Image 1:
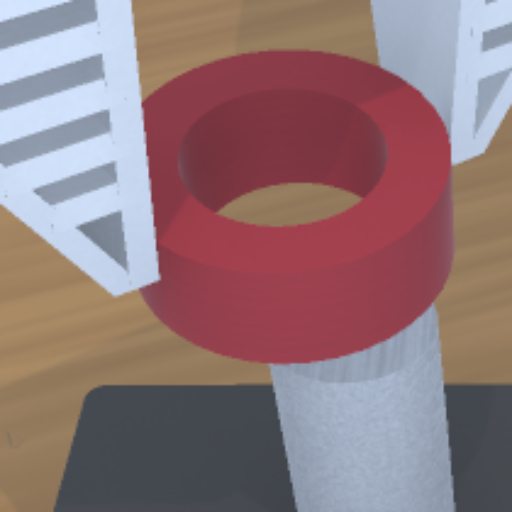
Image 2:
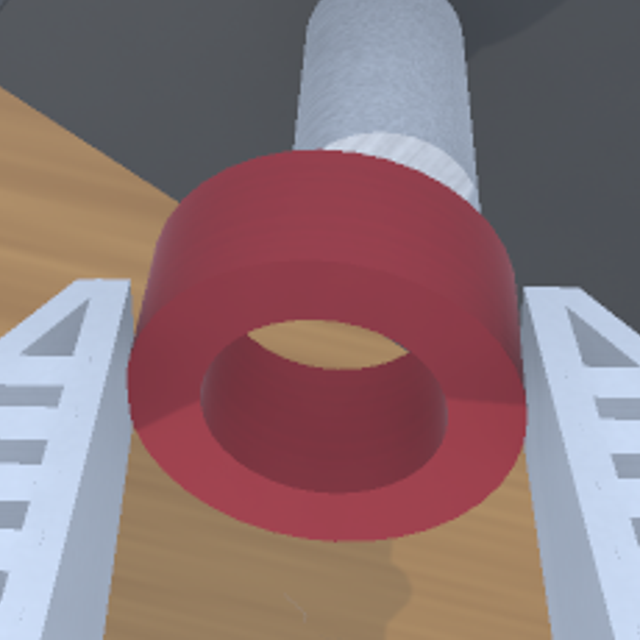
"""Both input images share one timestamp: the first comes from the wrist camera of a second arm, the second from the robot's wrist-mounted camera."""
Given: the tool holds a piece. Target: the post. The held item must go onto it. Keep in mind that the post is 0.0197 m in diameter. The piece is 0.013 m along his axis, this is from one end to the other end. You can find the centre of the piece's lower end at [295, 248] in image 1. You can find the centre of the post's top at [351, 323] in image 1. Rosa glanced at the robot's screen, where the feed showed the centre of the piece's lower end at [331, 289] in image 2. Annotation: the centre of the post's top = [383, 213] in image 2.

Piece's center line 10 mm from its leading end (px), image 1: [286, 179]
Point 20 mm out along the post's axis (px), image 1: [331, 183]
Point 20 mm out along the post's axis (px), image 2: [382, 359]
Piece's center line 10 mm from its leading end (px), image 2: [325, 377]
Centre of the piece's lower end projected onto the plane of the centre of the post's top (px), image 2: [336, 202]
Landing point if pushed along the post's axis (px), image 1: [310, 335]

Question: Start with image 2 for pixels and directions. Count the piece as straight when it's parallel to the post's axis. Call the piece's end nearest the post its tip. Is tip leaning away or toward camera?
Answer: toward

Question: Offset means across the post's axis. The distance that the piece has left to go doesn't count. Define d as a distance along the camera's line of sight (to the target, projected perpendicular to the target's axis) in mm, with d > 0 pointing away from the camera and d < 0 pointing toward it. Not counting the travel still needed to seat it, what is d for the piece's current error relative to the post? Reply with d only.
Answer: -1

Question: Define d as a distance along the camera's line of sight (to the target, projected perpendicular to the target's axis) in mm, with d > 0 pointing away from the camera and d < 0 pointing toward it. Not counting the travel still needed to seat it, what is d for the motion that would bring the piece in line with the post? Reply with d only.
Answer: 1

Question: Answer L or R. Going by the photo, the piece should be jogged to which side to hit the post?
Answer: R

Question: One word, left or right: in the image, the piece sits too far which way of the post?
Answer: left

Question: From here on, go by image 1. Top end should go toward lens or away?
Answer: away
